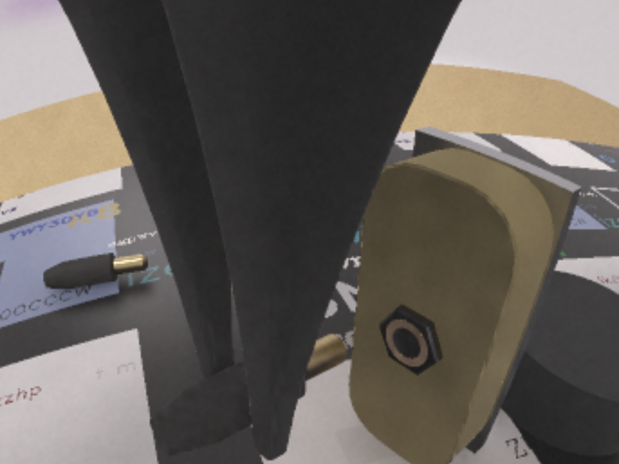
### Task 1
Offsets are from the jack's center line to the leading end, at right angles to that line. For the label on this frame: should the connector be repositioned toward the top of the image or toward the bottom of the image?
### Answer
Bottom
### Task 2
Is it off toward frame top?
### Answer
Yes
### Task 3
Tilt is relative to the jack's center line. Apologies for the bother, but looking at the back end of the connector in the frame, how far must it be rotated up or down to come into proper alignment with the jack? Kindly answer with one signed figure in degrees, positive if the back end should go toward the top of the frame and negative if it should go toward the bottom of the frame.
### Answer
-7°
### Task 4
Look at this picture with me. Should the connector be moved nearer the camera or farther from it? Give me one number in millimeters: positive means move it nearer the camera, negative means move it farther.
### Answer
+7.6 mm
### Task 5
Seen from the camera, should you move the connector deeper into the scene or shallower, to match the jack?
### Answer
Shallower
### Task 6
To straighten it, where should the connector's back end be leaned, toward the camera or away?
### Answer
It should be leaned toward the camera.
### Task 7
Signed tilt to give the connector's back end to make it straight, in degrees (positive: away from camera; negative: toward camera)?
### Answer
-2°
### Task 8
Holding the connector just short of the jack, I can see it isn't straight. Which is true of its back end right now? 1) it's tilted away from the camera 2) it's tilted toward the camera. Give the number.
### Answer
1
